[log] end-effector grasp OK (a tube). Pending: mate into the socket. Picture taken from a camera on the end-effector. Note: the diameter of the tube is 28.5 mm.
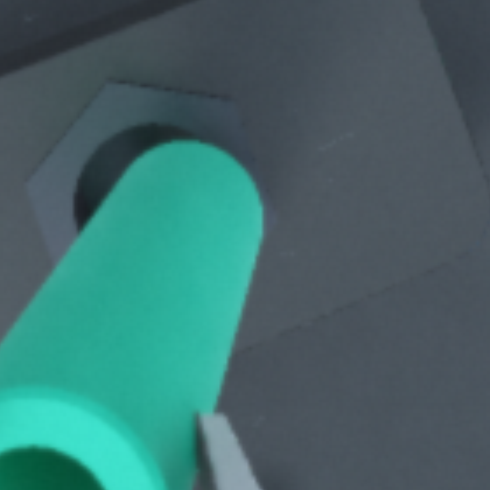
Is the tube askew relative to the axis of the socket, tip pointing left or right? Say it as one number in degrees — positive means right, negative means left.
11

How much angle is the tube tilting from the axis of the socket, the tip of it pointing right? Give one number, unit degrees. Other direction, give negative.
11

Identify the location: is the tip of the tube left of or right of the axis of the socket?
Right

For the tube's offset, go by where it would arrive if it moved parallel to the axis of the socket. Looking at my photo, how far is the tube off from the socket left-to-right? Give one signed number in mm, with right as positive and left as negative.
+6.1 mm

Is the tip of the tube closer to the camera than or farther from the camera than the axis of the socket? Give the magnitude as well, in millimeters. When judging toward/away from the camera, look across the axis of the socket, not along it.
Farther, 1.9 mm

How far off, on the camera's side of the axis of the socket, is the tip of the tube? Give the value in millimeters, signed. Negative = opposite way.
-1.9

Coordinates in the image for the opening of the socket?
(152, 203)

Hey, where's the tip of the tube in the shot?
(186, 219)

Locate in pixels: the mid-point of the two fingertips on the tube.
(57, 448)

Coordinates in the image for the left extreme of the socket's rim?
(73, 214)

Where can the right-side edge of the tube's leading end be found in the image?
(262, 212)

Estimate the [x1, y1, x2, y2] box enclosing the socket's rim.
[73, 123, 230, 284]

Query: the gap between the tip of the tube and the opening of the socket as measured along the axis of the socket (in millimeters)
7.2 mm

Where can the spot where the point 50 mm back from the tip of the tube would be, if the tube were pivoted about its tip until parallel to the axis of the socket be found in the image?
(202, 317)

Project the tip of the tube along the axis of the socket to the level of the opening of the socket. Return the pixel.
(185, 208)
